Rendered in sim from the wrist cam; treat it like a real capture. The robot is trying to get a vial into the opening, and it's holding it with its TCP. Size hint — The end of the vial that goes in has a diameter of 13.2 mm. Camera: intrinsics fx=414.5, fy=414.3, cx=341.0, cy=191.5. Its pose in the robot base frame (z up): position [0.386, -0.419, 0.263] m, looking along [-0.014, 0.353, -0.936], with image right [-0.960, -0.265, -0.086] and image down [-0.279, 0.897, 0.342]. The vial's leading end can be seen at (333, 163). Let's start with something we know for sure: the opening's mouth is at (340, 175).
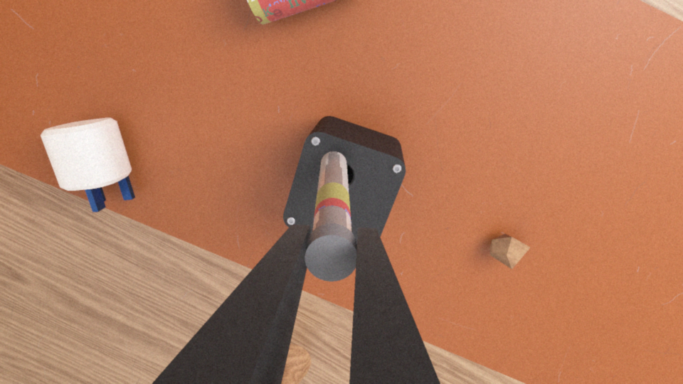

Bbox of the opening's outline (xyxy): [328, 163, 353, 187]
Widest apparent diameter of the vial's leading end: 23 px
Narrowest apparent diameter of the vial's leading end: 22 px
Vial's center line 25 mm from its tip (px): (333, 179)
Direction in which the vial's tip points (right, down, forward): [-0.01, -0.36, 0.93]
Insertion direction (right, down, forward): [0.09, -0.34, 0.94]
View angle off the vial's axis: 17°
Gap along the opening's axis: 7.0 mm
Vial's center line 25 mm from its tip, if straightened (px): (328, 178)
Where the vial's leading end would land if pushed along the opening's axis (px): (335, 159)
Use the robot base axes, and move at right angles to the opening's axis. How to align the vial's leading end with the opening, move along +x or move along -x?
-x
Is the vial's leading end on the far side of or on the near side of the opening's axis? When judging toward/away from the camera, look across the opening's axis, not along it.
Near side
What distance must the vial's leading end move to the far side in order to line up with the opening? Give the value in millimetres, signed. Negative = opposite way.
+7.4
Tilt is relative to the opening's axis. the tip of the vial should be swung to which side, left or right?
right
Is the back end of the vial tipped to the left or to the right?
right
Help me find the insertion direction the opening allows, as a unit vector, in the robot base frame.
[0.00, 0.00, -1.00]
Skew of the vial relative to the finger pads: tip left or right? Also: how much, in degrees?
4° left
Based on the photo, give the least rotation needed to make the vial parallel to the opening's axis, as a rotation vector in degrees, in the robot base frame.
[-1, 6, 0]
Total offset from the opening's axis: 9.2 mm
